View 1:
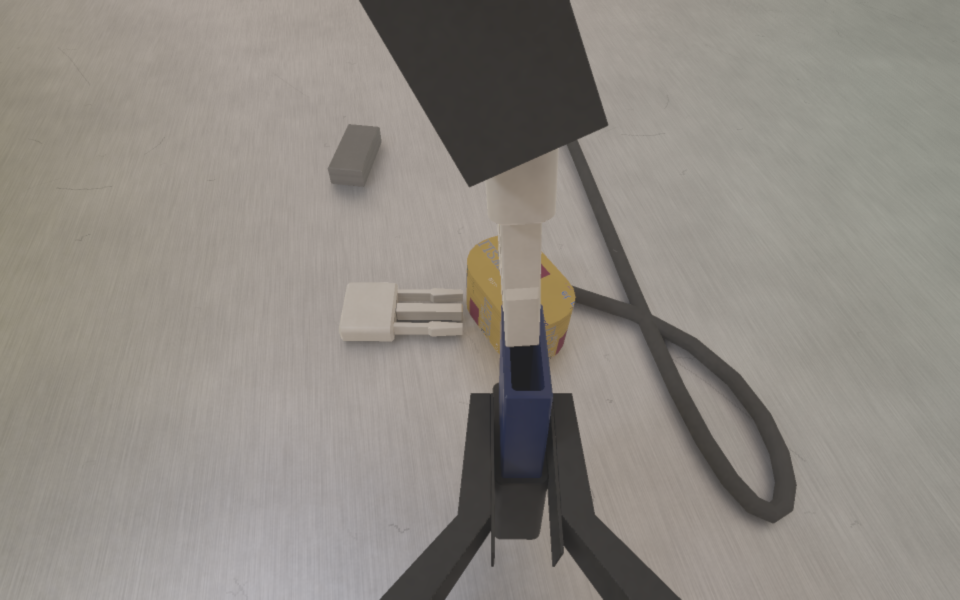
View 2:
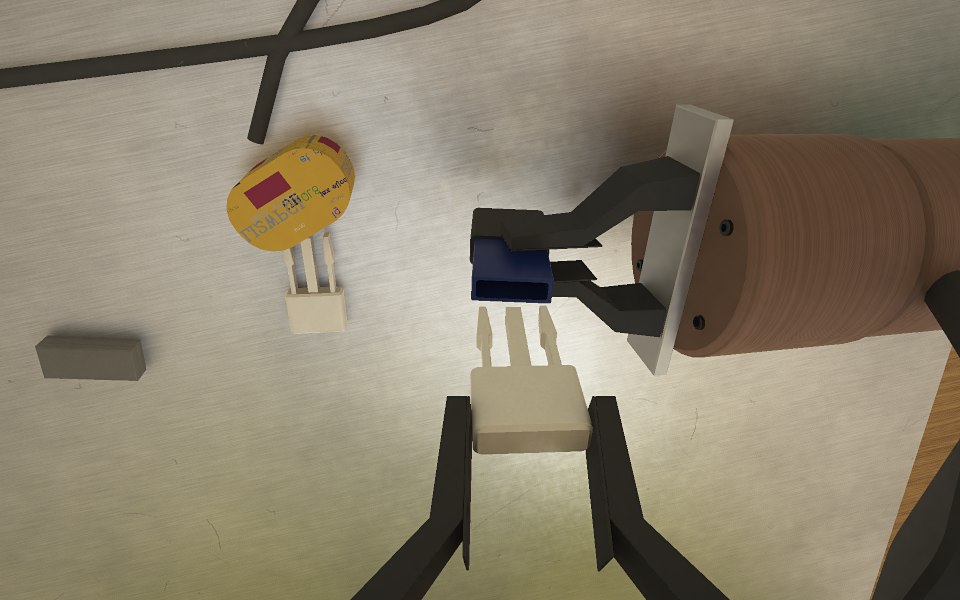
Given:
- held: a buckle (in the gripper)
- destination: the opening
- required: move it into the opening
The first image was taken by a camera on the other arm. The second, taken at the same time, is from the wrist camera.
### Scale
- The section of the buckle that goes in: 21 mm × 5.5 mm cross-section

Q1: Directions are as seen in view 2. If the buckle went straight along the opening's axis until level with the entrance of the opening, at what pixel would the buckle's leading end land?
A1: (511, 295)
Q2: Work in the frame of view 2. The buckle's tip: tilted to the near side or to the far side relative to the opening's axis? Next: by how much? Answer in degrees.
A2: near side, 4°
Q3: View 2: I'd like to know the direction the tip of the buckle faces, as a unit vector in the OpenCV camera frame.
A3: [-0.05, -0.56, 0.83]
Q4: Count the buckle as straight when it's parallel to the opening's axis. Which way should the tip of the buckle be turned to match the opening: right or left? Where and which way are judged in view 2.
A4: Right
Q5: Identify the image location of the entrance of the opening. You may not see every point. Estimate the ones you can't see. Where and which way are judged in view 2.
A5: (511, 290)
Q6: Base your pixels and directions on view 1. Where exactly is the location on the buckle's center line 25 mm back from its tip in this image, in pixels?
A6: (515, 181)
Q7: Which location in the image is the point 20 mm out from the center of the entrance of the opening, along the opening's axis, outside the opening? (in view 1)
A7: (531, 262)
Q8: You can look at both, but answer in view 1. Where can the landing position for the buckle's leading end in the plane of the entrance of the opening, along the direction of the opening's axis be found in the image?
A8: (515, 345)
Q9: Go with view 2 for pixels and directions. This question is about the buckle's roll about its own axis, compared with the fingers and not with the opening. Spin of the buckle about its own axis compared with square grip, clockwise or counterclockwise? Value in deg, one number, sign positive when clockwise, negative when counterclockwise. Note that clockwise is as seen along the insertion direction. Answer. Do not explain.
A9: 1
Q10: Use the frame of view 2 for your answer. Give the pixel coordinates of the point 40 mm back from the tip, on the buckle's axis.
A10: (529, 418)
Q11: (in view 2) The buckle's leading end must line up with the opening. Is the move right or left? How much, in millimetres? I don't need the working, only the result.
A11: right, 0.2 mm
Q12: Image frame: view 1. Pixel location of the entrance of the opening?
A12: (525, 345)
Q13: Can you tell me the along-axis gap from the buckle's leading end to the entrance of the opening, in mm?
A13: 10.8 mm
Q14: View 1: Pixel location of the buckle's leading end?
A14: (518, 303)
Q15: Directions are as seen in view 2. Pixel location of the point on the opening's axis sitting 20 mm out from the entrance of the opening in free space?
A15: (514, 326)
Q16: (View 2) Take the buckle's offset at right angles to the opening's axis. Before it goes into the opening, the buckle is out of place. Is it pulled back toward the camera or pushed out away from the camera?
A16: Pushed out
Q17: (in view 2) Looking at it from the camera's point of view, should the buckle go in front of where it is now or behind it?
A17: front
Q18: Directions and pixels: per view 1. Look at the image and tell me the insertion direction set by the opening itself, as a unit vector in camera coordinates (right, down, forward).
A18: [0.00, 0.73, 0.68]
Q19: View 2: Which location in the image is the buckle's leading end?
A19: (512, 314)
